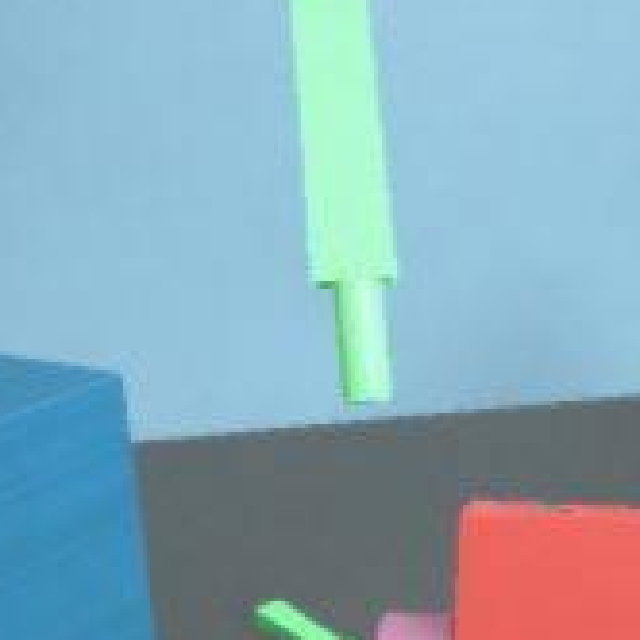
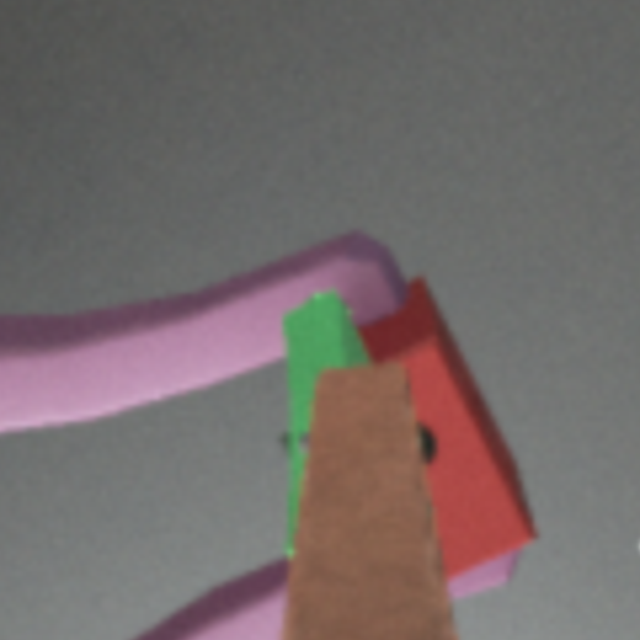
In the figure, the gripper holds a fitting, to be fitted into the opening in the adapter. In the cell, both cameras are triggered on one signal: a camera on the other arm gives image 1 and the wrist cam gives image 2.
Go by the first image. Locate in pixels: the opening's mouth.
(549, 509)

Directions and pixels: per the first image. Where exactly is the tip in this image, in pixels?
(366, 401)

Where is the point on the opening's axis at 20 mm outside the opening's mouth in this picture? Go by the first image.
(560, 261)

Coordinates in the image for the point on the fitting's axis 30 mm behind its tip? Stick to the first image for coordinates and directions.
(332, 30)

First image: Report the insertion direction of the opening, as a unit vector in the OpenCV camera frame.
[-0.04, 1.00, 0.06]

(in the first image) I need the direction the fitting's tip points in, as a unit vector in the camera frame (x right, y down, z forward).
[0.09, 1.00, 0.00]

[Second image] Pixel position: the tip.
(324, 317)

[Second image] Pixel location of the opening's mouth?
(412, 446)

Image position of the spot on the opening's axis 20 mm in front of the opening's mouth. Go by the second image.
(431, 557)

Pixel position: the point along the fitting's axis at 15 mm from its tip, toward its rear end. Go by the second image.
(329, 357)

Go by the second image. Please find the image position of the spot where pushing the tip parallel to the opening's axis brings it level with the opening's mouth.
(321, 282)

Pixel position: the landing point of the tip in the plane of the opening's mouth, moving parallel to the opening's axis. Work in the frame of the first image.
(363, 501)

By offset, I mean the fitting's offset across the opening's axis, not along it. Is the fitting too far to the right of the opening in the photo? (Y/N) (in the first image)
N

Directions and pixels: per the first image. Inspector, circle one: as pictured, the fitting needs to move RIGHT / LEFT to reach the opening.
Right

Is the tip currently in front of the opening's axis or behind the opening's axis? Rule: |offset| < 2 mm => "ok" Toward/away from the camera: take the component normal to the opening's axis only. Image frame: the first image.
ok

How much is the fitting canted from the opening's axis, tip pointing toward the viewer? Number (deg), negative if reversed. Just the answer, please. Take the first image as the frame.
3.8

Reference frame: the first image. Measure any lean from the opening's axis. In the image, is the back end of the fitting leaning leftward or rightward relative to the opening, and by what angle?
Leftward, 7.7°

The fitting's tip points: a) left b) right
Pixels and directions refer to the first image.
b
